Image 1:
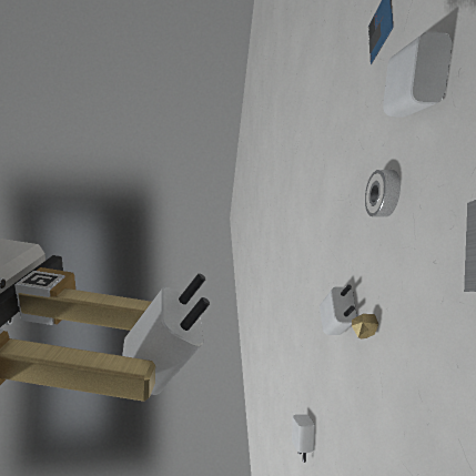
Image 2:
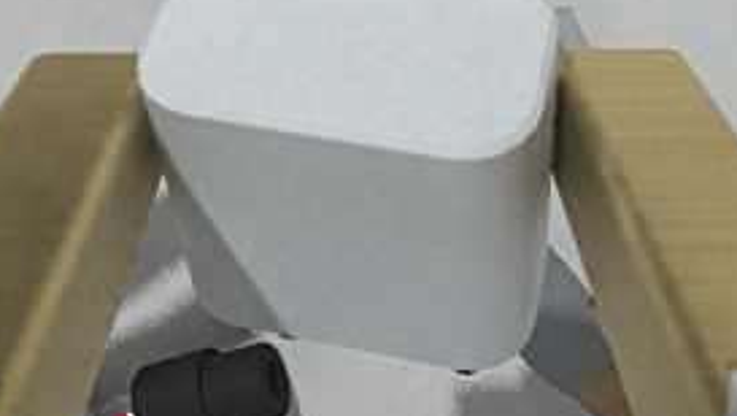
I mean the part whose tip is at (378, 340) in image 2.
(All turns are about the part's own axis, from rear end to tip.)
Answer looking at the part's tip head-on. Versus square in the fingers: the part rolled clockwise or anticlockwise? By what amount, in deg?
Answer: anticlockwise, 14°
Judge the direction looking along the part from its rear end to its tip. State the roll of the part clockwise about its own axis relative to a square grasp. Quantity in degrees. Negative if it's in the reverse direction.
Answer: +14
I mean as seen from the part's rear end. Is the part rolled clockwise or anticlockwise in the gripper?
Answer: clockwise
